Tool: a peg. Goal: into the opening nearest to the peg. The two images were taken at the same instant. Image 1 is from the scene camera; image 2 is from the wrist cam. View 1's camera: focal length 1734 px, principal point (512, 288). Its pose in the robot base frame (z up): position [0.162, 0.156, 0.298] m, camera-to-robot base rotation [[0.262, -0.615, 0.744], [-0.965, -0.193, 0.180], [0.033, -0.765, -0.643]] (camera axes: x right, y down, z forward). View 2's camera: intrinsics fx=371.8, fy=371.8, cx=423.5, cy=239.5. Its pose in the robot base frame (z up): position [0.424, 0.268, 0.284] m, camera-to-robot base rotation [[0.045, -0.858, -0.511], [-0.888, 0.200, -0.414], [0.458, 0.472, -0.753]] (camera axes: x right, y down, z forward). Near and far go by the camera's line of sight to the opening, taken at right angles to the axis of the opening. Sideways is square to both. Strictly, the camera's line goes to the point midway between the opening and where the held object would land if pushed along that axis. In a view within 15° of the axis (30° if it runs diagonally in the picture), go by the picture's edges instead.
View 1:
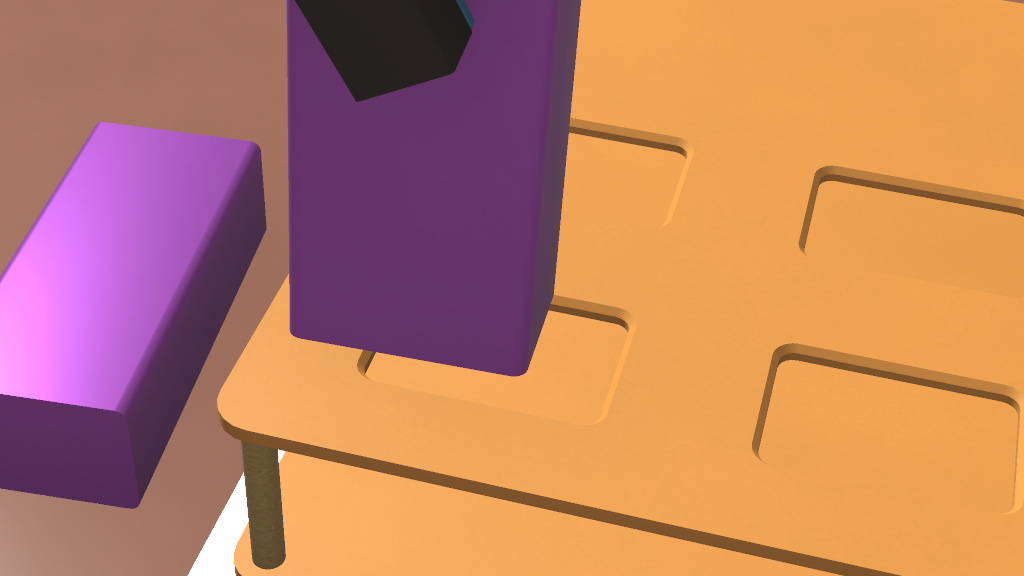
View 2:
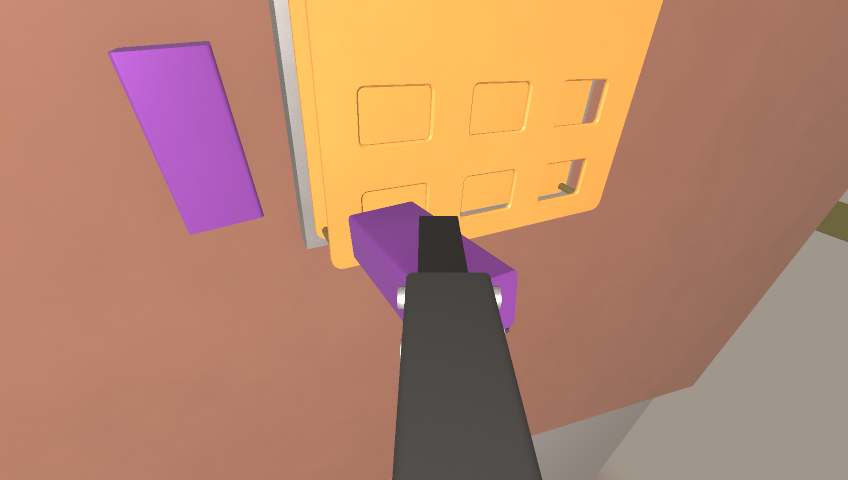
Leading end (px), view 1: (424, 311)
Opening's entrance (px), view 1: (499, 343)
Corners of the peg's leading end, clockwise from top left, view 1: (334, 249), (556, 287), (524, 378), (285, 336)
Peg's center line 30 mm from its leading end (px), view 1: (433, 121)
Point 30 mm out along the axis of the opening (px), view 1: (505, 174)
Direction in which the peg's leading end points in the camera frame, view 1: [-0.06, 0.83, 0.56]
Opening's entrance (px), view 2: (396, 210)
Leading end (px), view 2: (384, 229)
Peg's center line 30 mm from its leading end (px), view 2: (412, 255)
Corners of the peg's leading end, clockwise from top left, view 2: (347, 215), (414, 200), (416, 242), (354, 259)
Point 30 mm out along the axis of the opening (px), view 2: (424, 239)
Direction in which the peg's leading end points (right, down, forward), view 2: [-0.46, -0.37, 0.80]
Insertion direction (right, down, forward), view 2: [-0.46, -0.47, 0.75]
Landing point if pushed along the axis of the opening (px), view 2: (378, 222)
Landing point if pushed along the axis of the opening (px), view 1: (424, 351)
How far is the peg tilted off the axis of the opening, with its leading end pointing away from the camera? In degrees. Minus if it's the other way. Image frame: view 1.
-6
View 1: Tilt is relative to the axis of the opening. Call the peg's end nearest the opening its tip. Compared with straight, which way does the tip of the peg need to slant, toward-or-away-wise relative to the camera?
Away from the camera
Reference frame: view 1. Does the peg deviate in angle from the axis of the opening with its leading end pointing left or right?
Left
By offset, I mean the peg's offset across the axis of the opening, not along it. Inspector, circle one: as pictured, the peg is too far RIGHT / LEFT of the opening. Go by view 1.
Left
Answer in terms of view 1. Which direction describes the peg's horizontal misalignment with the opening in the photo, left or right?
Left
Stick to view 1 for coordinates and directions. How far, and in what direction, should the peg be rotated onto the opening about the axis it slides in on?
3 degrees clockwise
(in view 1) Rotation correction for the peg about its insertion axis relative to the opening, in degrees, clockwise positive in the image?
+3
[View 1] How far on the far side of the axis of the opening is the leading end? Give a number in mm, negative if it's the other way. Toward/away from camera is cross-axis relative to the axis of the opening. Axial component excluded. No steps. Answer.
-2
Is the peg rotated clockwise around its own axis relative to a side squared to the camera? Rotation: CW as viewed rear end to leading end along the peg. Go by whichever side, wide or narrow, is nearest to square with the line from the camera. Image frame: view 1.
Yes
